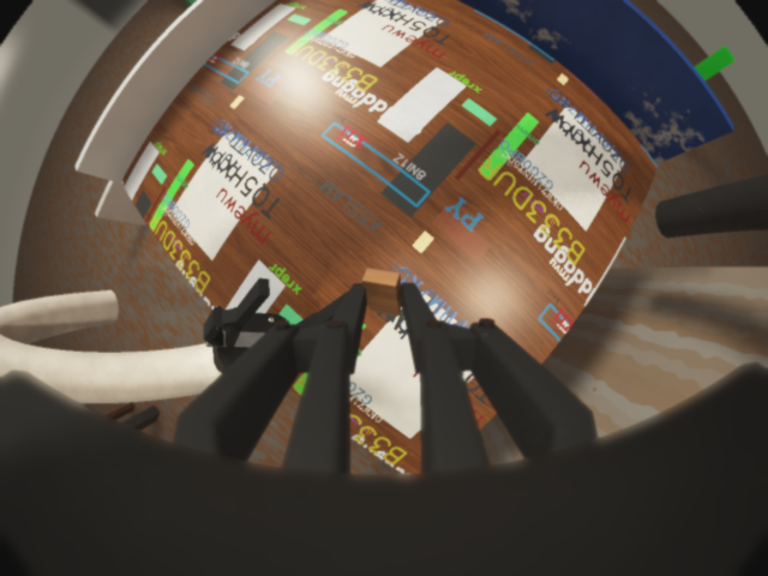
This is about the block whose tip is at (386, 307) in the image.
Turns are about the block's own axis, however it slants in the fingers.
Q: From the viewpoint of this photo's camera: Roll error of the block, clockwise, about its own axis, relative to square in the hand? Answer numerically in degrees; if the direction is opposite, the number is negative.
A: 16
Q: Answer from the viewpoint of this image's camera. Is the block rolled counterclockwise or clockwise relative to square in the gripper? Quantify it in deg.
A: Clockwise, 16 degrees
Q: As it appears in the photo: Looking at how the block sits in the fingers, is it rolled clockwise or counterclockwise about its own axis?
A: Clockwise
